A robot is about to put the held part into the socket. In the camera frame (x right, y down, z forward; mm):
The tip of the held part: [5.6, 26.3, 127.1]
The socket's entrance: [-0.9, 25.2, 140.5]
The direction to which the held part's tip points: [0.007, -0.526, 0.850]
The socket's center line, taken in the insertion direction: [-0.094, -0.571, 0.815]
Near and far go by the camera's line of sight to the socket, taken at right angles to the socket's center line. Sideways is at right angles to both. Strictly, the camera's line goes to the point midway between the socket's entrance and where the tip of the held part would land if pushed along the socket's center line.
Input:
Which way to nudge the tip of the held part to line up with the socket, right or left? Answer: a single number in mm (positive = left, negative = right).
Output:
+6.1

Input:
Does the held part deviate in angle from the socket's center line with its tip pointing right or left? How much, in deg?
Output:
5° right

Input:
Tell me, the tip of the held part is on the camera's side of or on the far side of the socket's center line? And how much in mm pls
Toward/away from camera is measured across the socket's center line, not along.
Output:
6.1 mm to the camera's side

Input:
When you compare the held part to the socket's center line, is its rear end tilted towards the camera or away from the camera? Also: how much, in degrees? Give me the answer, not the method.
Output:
4° towards
